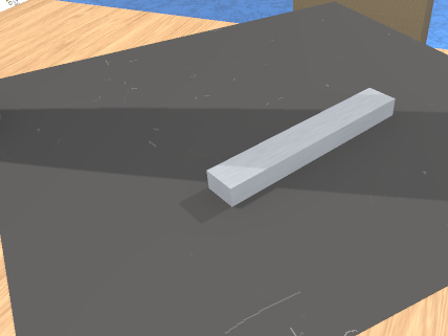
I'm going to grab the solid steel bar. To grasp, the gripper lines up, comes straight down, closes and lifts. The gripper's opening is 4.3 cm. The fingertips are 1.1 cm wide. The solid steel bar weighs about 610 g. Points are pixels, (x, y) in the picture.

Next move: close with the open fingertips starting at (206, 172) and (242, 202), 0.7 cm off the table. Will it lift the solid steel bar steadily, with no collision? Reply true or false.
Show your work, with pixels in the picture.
Way in: clear.
The fingers overlap it by 0.9 cm from their tips.
Width at the pads: 2.7 cm
Once gripped, the pads press on it head-on.
Weight: about 610 g
Center of mass: (309, 139), 8.5 cm horizontally from the middle of where it's gripped
That's more twist than the pads can resist.
Answer: false
